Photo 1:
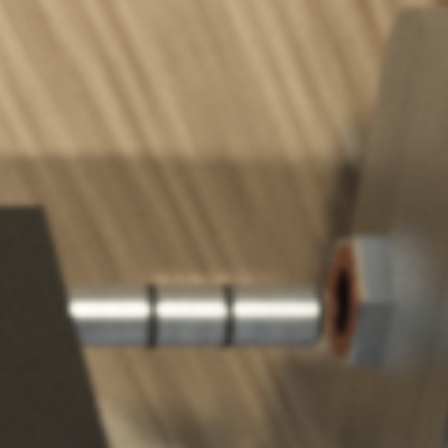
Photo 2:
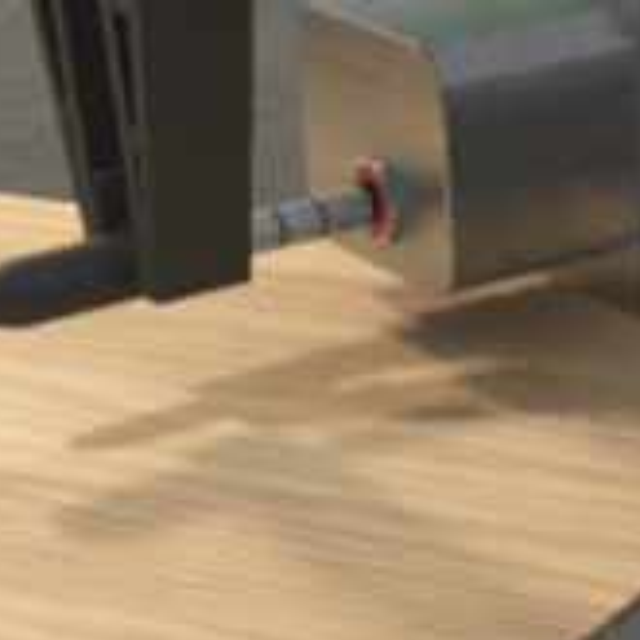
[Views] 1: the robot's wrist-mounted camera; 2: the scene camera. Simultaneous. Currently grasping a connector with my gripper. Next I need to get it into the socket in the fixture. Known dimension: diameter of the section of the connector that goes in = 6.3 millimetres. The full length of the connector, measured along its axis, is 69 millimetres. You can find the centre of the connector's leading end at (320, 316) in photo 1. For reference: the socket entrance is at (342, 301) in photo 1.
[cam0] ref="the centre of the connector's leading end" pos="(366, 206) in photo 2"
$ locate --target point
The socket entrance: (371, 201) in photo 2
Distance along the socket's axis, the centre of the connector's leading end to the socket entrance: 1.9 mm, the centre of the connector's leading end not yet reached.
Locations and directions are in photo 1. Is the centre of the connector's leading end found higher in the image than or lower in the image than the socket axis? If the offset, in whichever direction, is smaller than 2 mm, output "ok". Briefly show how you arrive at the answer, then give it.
Leading end at (320, 316), socket at (342, 301)
Gap along the axis ≈ 1.9 mm
Pushed straight in, it lands at (339, 317)
Its miss has a component of 15.5 px toward the bottom of the picture
Scale that way ≈ 10.06 px/mm
Offset = 15.5 / 10.06 = 1.5 mm
So: ok
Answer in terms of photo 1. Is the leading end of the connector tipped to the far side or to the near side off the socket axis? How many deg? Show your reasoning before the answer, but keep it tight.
If it were straight, the connector would be seen about 76° from end-on
It's seen about 78° from end-on
Its tail end leans 78 - 76 = 2° to the far side, so its leading end points to the near side
So: Near side, 2°
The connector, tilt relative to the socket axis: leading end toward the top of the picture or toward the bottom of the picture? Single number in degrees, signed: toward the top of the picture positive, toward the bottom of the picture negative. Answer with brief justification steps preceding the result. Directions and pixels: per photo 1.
Leading end at (320, 316)
20 mm back along its center line: (119, 316)
If it were straight, that would be at (120, 307)
The difference has a component of 8.5 px toward the bottom of the picture
At about 10.05 px/mm, that's 8.5 / 10.05 = 0.8 mm
Its tail end leans asin(0.8 / 20) = 2° that way, so its leading end points toward the top of the picture
So: +2
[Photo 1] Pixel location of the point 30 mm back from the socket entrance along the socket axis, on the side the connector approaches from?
(40, 288)
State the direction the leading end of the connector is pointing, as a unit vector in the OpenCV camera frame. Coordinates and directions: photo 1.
[1.00, 0.00, 0.00]
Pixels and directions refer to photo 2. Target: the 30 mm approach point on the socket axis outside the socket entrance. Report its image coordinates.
(202, 240)
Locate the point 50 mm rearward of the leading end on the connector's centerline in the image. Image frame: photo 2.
(84, 277)
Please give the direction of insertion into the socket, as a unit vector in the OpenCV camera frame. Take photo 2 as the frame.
[0.85, -0.31, 0.43]
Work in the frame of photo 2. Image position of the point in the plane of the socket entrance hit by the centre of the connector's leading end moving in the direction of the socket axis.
(377, 203)
